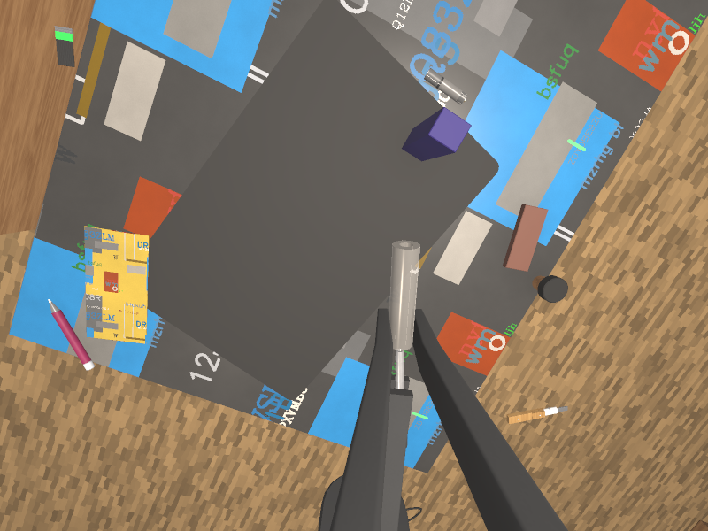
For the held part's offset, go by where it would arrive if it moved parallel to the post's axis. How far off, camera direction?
13 mm too close to the camera.
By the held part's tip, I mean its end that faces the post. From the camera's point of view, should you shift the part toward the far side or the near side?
The far side
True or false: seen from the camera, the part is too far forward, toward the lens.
True
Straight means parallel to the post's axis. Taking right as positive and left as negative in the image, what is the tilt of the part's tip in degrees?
-3°
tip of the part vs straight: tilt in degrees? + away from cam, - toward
+9°
